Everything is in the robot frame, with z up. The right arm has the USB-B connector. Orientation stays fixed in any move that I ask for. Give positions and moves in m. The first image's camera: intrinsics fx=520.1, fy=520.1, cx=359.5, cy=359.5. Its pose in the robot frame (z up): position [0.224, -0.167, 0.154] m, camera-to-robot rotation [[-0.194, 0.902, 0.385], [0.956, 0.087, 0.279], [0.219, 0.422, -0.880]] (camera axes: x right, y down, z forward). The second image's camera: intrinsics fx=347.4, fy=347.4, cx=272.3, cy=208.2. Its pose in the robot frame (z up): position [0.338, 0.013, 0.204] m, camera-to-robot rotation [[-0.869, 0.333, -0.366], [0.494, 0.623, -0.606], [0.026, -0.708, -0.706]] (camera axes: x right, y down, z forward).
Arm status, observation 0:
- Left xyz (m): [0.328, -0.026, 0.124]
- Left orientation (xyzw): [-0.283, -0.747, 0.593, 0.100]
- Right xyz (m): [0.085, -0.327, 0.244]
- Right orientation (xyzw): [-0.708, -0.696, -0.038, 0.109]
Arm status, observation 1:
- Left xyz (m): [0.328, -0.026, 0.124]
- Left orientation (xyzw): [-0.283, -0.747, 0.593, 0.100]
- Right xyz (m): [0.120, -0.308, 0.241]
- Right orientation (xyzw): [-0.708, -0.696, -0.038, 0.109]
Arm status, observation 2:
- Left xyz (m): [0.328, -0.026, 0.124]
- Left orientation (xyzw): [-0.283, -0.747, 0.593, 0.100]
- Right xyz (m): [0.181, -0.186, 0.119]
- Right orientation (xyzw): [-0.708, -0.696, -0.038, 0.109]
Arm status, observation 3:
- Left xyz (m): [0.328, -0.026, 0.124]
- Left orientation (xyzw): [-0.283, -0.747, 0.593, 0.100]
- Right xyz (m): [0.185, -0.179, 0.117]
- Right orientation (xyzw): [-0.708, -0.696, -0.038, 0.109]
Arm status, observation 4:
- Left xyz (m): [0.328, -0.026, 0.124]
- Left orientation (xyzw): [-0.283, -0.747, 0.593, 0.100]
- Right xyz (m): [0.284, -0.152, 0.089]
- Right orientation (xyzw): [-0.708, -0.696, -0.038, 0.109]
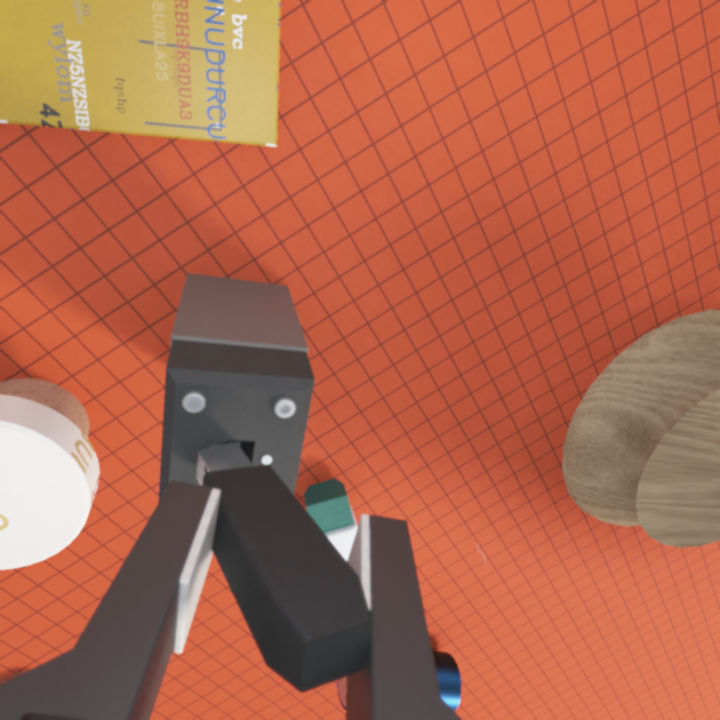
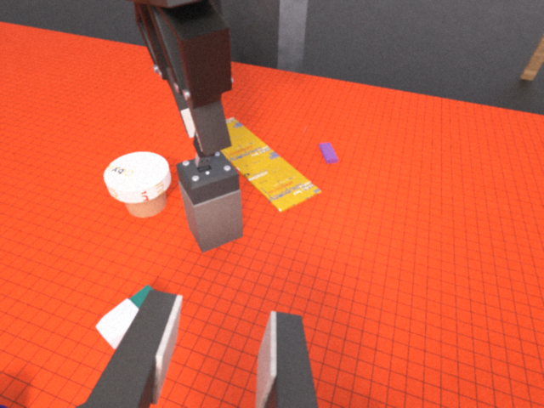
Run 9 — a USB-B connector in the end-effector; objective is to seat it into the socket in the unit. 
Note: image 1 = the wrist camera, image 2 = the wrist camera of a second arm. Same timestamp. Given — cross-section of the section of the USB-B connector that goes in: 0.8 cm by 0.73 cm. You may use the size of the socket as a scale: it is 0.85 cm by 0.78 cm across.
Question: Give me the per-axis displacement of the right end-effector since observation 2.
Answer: [0.103, 0.034, -0.030]
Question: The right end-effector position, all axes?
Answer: [0.284, -0.152, 0.089]
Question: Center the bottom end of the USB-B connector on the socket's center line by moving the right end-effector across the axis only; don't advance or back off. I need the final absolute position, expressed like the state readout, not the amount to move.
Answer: [0.284, -0.149, 0.089]
